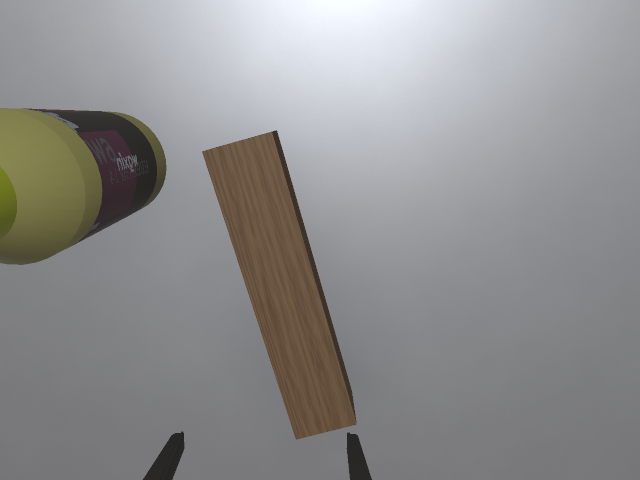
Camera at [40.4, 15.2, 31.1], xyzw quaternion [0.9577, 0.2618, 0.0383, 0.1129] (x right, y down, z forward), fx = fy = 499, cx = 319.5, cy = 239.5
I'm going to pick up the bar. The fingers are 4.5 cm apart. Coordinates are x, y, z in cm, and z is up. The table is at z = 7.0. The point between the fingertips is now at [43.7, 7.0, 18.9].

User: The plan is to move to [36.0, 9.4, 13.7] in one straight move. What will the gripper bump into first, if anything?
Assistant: The bottle

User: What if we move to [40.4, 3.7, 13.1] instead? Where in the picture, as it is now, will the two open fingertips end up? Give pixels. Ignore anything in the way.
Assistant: [105, 375] and [220, 375]

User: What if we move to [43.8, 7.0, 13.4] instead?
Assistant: [222, 350] and [339, 351]

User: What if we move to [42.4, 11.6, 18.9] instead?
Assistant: [219, 281] and [395, 282]

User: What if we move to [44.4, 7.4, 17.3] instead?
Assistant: [223, 406] and [368, 406]

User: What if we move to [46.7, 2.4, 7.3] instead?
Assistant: [249, 393] and [335, 394]
